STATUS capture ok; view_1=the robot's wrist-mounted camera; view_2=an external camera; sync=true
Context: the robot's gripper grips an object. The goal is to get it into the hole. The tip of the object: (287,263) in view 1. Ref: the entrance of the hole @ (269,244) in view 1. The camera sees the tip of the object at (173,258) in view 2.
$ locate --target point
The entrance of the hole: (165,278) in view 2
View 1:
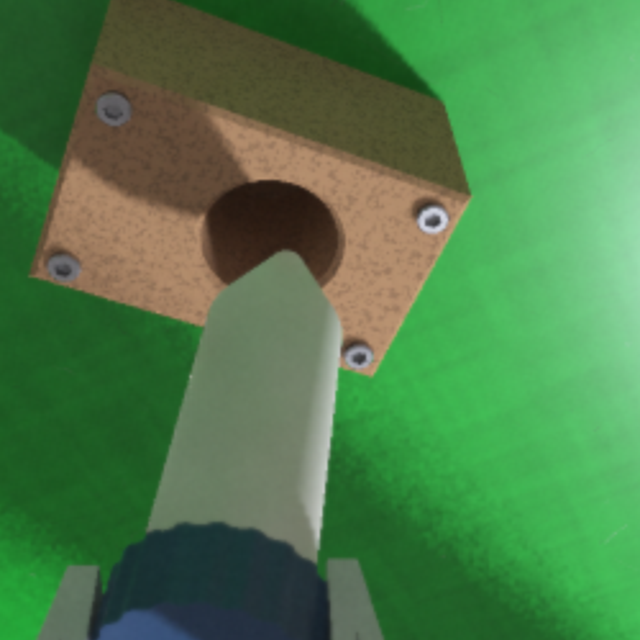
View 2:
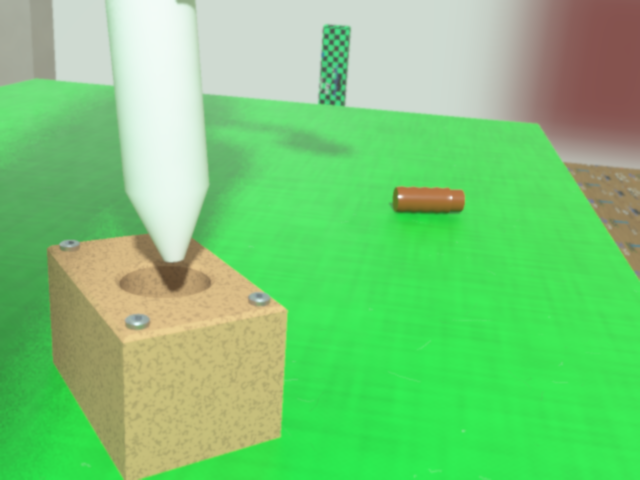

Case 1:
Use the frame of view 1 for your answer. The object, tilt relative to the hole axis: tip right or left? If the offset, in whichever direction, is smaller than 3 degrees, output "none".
Right
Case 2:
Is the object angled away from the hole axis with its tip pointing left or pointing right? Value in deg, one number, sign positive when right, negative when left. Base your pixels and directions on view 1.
7.1
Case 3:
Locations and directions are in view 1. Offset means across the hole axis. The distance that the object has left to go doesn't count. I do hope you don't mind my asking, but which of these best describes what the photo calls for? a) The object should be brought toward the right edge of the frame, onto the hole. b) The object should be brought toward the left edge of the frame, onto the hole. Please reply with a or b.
b
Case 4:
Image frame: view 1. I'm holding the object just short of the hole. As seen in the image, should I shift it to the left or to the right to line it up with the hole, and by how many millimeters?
To the left, 3.1 mm
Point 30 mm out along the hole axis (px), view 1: (270,345)
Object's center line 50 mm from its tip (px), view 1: (248,459)
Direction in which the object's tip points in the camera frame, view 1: [0.08, -0.61, 0.79]
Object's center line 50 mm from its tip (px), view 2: (157,72)
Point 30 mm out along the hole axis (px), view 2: (165,173)
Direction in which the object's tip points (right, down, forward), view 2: [0.04, 0.97, 0.26]
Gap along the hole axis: 6.6 mm
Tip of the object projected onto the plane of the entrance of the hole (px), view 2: (173,281)
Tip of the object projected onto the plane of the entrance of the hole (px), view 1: (286,243)
